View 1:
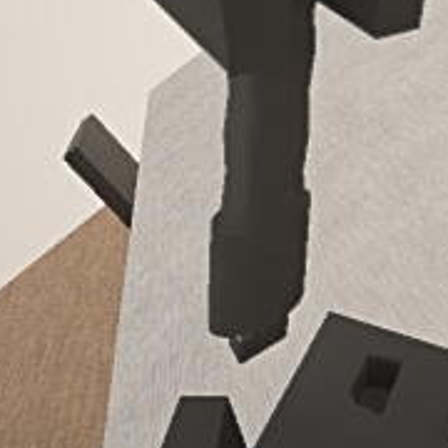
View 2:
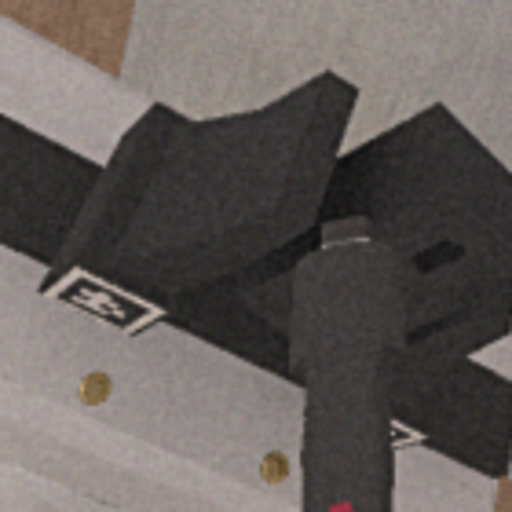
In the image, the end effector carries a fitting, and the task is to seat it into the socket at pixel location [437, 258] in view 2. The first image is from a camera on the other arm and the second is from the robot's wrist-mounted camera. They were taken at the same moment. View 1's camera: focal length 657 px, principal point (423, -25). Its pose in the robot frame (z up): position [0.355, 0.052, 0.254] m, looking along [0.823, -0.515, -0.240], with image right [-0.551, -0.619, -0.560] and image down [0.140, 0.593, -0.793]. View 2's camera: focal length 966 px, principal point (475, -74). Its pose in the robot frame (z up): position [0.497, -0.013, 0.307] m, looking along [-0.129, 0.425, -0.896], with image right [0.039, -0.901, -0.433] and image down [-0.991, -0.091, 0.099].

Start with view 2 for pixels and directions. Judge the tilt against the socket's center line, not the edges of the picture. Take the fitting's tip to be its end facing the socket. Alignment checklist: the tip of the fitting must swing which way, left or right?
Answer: right

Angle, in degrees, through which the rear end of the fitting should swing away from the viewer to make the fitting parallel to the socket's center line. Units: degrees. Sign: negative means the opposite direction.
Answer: +2.6

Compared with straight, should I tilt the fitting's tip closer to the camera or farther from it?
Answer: Closer to the camera.

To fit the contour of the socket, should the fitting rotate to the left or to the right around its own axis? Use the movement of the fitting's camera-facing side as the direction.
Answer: Left

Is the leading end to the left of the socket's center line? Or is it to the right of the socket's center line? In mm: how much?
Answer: Left, 11.8 mm

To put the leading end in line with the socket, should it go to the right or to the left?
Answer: Right

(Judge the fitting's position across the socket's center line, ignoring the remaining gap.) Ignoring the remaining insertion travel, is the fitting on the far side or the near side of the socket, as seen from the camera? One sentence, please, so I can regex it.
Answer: It is on the near side.

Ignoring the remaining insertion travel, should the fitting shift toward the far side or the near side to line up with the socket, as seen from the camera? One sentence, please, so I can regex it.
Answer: It should shift toward the far side.
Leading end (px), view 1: (256, 341)
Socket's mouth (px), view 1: (376, 381)
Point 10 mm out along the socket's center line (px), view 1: (381, 320)
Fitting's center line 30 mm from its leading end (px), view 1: (267, 127)
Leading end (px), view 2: (348, 229)
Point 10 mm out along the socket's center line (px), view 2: (439, 323)
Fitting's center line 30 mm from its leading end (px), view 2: (348, 463)
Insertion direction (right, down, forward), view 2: [-0.05, -0.55, 0.83]
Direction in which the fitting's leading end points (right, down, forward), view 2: [-0.11, -0.52, 0.85]
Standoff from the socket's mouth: 3.5 mm
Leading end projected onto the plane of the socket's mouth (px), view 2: (349, 207)
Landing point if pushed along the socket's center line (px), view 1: (255, 362)
